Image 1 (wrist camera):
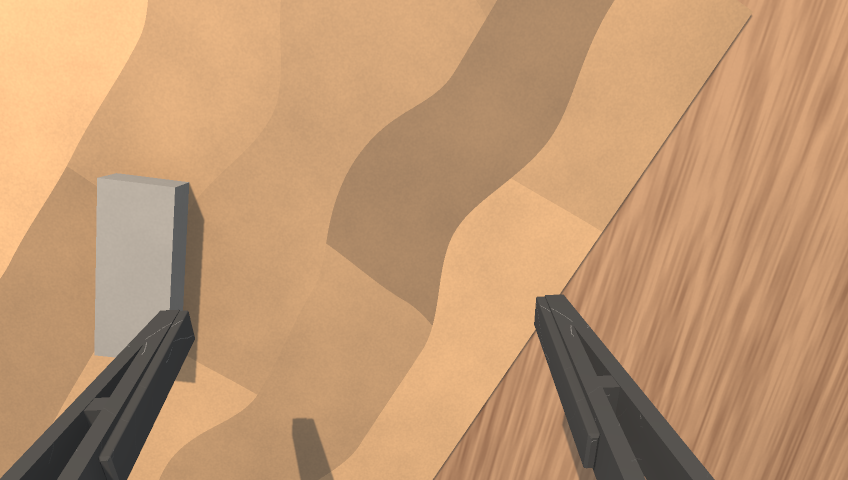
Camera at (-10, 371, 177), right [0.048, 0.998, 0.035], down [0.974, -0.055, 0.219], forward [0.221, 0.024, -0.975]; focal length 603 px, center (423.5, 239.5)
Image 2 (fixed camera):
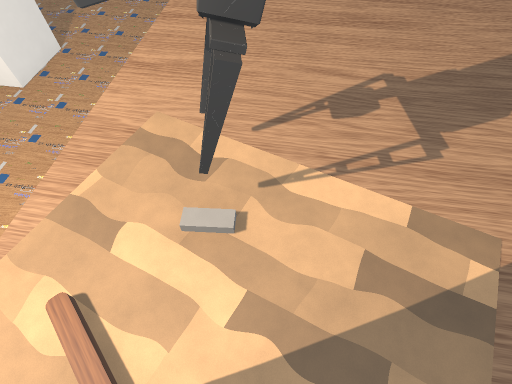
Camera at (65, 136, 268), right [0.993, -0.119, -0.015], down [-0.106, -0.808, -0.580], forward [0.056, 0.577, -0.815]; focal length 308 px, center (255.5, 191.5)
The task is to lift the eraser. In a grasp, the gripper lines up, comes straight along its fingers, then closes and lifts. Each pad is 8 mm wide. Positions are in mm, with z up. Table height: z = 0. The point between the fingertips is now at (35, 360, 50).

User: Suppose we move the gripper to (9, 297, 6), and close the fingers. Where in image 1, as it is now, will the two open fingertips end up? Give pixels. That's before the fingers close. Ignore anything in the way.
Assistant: (4, 191) and (278, 181)

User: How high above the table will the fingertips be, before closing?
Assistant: 6 mm

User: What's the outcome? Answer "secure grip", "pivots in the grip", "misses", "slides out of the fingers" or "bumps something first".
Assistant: secure grip

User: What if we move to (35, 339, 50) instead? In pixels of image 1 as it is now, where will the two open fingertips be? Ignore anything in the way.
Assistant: (93, 329) and (438, 315)

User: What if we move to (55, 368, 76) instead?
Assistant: (198, 467) and (601, 448)
